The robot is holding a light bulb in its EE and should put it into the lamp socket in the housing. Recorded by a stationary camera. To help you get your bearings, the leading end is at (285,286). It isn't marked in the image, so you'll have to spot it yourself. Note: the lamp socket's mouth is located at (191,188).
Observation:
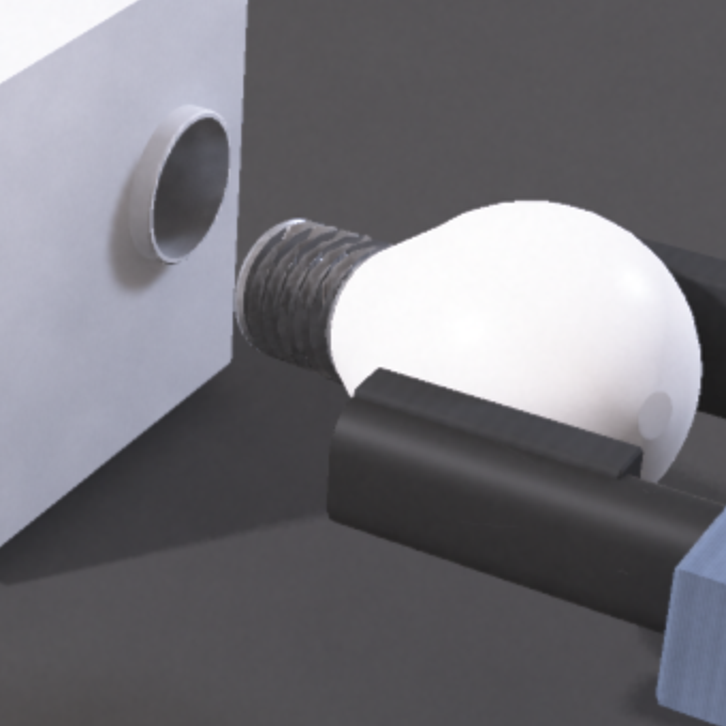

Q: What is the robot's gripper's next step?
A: Tilt the light bulb's back end 20 degrees away from the viewer, pivoting on its leading end. Shift the light bulb 12.1 mm toward the top of the picture and 15.0 mm away from the viewer. Then push it straight in.

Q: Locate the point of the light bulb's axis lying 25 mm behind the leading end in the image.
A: (383,320)

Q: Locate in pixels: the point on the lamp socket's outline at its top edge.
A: (213,118)

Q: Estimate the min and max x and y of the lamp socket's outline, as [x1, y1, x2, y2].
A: [152, 117, 229, 258]

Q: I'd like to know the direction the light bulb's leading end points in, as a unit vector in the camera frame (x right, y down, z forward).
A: [-0.57, -0.28, 0.77]

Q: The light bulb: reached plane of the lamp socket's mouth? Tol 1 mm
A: no

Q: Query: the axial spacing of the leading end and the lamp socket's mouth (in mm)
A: 31.5 mm

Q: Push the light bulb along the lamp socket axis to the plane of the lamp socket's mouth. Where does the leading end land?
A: (136,239)

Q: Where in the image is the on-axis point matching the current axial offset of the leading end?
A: (339,232)
